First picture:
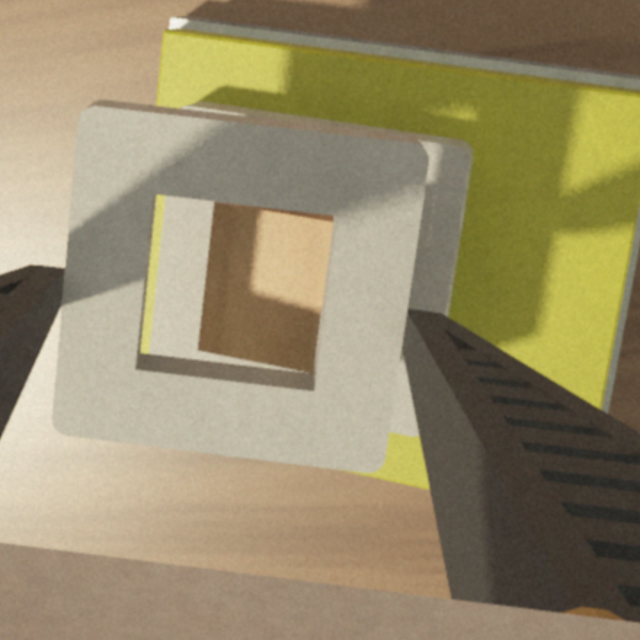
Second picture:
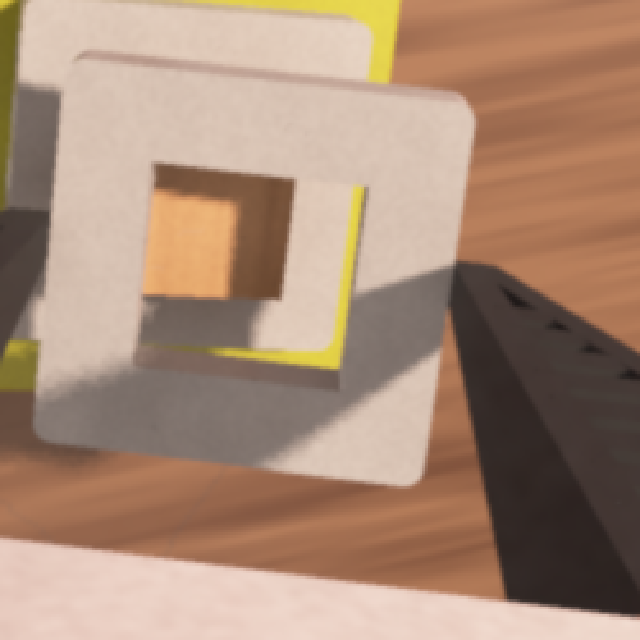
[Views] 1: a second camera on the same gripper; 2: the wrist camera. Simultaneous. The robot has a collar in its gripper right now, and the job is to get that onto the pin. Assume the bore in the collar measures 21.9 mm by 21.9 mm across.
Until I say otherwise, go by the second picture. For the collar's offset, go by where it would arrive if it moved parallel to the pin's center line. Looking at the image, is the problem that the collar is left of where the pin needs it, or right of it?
It's right of it.
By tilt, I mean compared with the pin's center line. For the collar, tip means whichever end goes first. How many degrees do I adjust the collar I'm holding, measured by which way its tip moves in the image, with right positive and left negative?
-13.4°
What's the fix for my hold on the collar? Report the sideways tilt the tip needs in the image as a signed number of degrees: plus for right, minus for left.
-13.4°
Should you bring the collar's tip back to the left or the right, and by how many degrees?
The left, 13.4°
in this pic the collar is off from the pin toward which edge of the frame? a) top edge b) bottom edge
b
